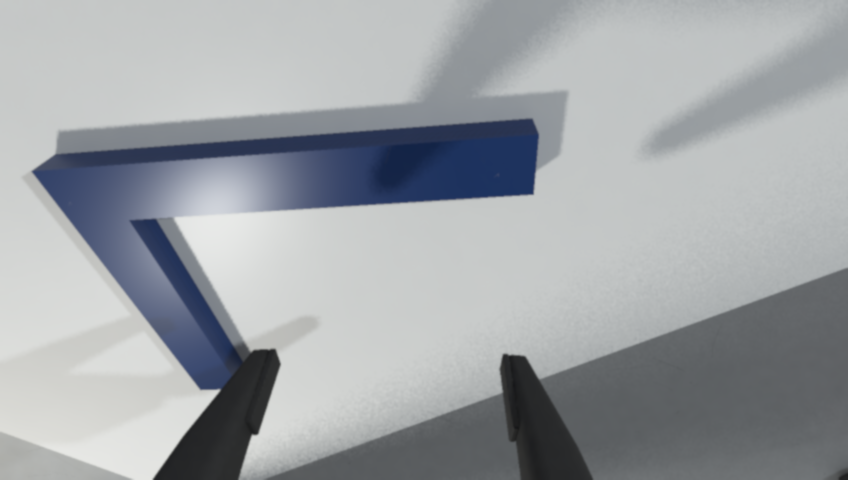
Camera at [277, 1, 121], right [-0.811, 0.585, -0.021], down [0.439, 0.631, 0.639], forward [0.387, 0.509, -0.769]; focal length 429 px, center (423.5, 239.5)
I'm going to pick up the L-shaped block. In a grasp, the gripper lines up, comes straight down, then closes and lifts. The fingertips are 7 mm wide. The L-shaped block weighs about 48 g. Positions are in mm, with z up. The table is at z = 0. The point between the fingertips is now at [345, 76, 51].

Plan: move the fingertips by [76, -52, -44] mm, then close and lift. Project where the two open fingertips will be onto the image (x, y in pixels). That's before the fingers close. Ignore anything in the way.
[60, 250] and [228, 253]

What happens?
It's held firmly, and lifts cleanly.

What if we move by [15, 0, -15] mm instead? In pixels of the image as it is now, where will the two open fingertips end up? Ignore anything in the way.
[259, 331] and [452, 335]

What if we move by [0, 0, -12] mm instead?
[290, 321] and [496, 326]
